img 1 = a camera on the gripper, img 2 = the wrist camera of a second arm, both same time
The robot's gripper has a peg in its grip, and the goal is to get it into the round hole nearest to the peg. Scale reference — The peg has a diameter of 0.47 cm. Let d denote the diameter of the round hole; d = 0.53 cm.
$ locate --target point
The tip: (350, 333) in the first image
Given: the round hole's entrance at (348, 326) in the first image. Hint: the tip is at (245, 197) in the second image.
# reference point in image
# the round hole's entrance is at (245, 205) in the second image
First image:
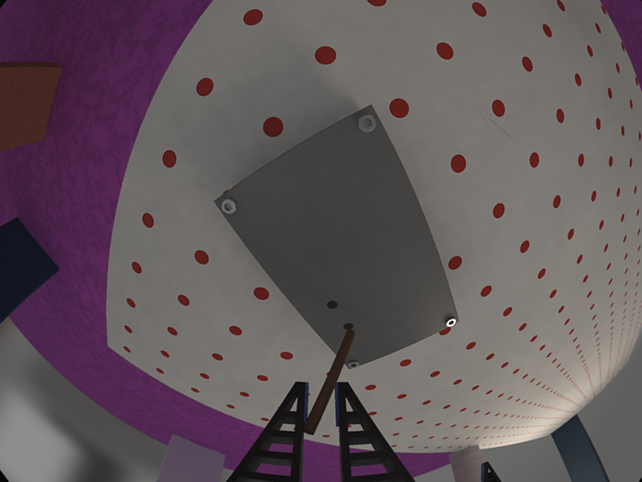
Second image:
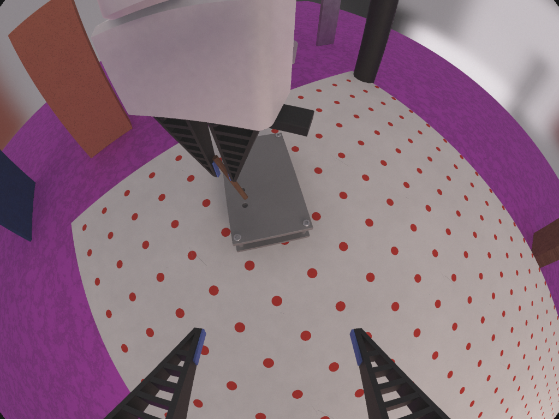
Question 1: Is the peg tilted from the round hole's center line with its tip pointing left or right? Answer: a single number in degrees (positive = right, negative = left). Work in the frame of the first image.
20

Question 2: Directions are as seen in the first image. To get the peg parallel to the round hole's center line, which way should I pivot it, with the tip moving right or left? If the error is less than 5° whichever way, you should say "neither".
left

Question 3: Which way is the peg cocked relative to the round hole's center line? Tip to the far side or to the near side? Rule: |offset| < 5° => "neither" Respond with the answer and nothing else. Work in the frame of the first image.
neither

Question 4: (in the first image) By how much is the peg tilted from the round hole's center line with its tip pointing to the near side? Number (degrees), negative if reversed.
-3

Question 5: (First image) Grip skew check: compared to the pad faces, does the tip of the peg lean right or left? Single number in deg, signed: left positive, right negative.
-20

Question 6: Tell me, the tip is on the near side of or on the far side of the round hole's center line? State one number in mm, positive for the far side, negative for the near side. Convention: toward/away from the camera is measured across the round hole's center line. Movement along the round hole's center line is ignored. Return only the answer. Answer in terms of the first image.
-3.8

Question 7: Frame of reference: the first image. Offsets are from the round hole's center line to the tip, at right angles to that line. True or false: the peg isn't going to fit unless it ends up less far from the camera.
False

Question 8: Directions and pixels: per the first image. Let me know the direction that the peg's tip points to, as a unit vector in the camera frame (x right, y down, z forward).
[0.34, -0.39, 0.85]

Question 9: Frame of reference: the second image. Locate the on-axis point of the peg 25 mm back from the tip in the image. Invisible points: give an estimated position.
(233, 181)

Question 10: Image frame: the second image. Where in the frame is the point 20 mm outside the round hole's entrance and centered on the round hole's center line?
(242, 194)

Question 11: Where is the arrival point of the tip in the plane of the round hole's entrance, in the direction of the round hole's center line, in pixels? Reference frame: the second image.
(246, 201)

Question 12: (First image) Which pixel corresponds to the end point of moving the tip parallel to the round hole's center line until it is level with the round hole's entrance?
(349, 321)

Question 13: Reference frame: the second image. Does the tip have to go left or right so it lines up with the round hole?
left

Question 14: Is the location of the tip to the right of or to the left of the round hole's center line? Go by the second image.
right
